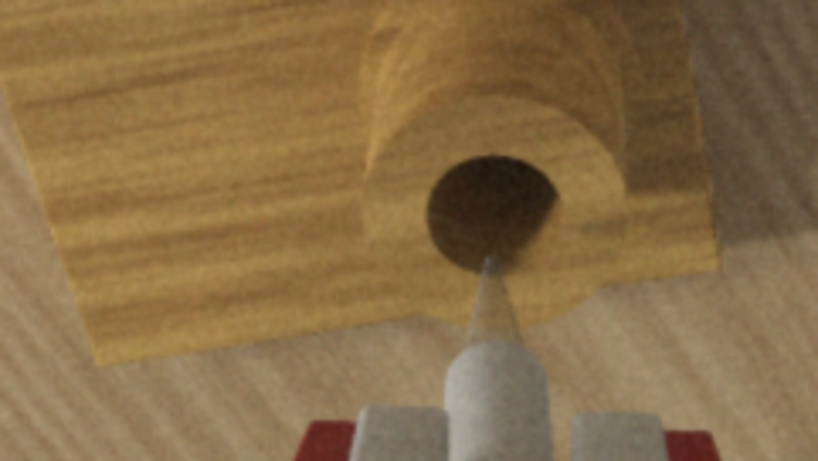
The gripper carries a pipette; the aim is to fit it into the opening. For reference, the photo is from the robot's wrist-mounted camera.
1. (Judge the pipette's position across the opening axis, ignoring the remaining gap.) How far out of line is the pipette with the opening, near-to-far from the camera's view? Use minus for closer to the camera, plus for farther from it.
+1.5 mm
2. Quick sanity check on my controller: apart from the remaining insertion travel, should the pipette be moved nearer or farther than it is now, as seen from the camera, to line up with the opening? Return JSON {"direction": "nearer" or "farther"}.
{"direction": "nearer"}
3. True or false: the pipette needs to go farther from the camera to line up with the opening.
False
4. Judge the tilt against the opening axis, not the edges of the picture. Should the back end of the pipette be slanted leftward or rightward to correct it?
It should be slanted leftward.
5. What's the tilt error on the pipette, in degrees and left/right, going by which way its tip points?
1.9° left
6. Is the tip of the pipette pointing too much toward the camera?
No
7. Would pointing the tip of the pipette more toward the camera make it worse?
No
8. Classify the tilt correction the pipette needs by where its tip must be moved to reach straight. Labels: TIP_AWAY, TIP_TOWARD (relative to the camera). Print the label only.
TIP_TOWARD
